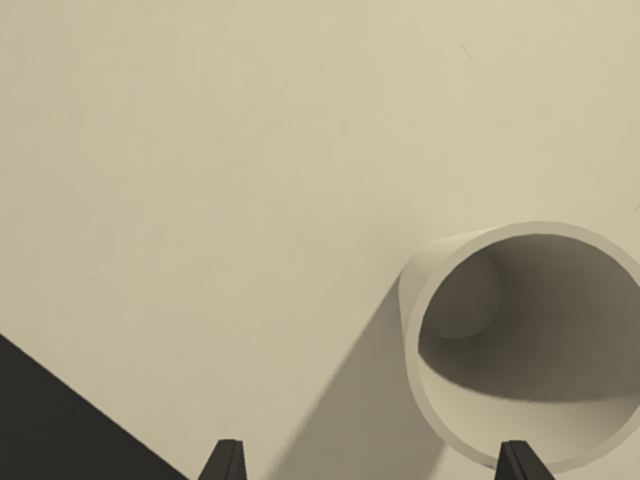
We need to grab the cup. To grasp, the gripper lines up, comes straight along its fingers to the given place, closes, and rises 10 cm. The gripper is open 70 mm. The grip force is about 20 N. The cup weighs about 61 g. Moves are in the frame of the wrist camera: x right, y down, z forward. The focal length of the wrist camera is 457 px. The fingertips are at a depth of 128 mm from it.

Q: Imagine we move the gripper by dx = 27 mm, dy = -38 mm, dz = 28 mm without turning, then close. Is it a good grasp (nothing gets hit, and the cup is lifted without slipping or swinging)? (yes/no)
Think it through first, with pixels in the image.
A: Open fingertips: (337, 312) and (544, 311)
Their height above the table: 65 mm
Way in: clear.
The fingers overlap it by 30 mm from their tips.
Width at the pads: 7 mm
Once gripped, the pads press on it about 15° from head-on.
Weight: about 61 g
Center of mass: (481, 311)
The pads can hold that.
Answer: yes

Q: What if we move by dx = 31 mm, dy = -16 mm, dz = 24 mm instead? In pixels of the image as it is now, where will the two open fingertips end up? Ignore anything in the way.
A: (348, 379) and (561, 379)

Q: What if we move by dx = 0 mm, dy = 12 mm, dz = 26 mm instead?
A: (258, 459) and (466, 460)

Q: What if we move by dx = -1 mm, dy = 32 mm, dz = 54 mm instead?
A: (265, 477) and (442, 478)
